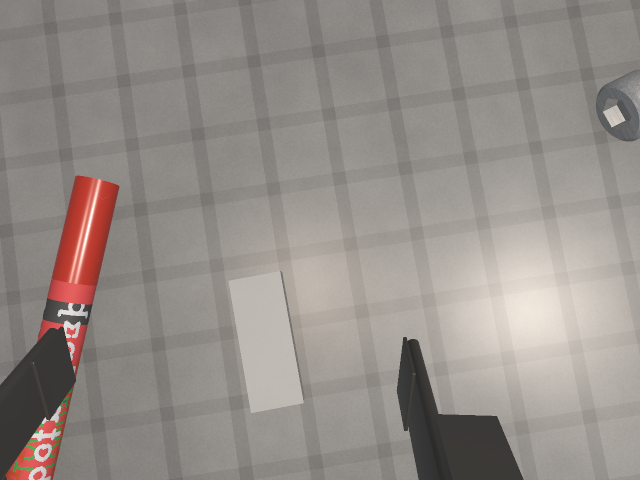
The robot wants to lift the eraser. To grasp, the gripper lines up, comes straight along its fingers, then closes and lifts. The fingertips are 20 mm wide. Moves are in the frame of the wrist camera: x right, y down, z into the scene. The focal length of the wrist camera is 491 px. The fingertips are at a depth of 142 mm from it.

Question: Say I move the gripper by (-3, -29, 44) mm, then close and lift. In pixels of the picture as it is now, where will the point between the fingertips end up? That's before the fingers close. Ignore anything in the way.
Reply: (246, 253)

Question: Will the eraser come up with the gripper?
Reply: No

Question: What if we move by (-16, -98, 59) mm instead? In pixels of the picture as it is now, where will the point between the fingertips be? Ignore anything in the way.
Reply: (221, 84)

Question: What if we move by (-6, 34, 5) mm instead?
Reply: (216, 469)
